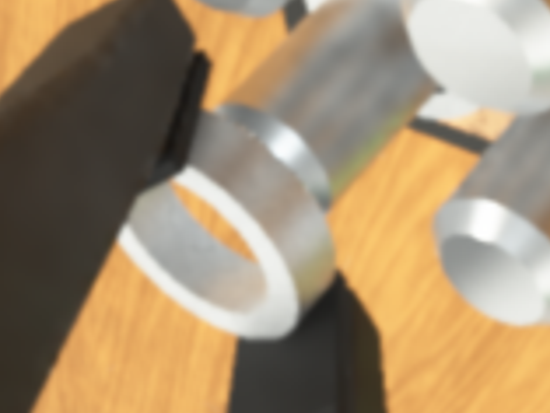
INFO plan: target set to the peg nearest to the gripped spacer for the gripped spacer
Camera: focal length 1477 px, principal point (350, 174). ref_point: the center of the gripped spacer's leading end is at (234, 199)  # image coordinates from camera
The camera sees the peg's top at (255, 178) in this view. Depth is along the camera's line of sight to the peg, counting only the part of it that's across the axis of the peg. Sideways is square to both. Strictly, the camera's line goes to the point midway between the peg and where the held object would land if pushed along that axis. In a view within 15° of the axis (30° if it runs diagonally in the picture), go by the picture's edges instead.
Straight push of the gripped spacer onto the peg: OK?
Yes. It's lined up and straight, so slide it straight on.
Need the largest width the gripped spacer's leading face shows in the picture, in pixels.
253 px
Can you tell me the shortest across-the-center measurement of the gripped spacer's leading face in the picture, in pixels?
119 px
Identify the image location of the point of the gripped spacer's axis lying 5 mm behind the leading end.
(199, 237)
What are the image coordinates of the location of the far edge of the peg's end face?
(237, 197)
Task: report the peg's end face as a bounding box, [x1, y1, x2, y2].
[211, 134, 300, 220]
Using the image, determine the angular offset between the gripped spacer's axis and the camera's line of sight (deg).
62°
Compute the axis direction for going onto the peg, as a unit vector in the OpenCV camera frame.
[0.57, -0.64, 0.52]
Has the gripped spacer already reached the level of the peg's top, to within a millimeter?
No
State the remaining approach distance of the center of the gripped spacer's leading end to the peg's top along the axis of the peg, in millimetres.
3.1 mm
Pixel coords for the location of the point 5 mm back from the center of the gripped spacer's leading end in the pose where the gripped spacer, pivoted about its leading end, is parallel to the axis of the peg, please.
(199, 237)
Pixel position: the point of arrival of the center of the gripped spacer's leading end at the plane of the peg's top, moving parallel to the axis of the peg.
(256, 177)
